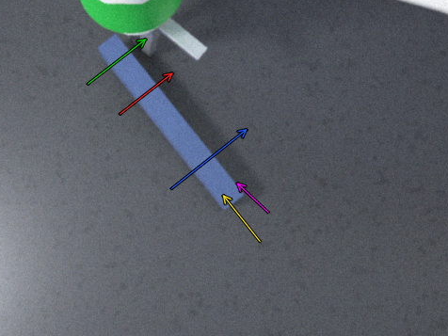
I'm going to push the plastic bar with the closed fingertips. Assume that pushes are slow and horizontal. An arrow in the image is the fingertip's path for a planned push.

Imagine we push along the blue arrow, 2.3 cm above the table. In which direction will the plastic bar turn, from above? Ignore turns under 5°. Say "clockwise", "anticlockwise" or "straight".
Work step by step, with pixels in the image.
The push goes from (171, 188) to (246, 129).
In the image, it goes mostly right.
The center of mass is at (170, 123).
The push's line passes below the center of mass.
Pushing right, below the center of mass, turns it counterclockwise.
Answer: anticlockwise
